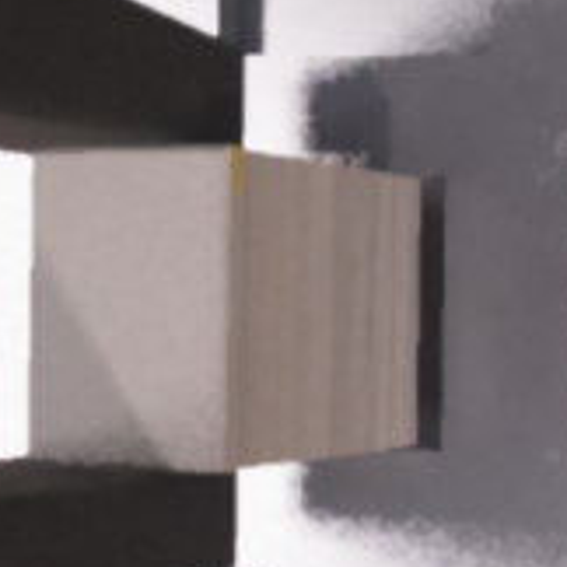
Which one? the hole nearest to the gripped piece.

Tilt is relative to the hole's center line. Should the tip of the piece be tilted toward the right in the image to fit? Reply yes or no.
no
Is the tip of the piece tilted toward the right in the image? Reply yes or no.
yes
